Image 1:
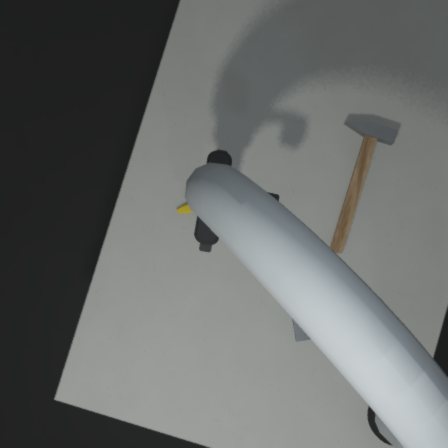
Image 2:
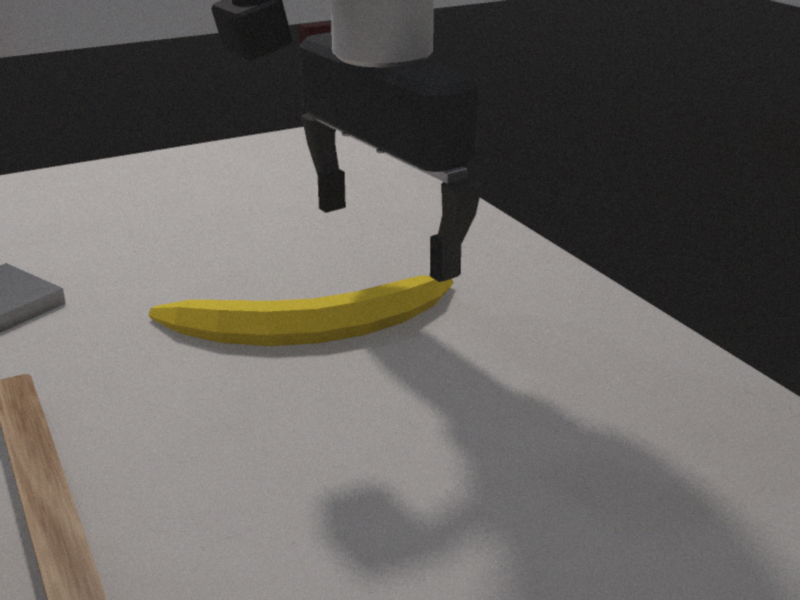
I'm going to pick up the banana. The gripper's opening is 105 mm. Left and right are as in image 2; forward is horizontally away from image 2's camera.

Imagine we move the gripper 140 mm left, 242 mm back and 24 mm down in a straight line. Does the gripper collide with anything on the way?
No.
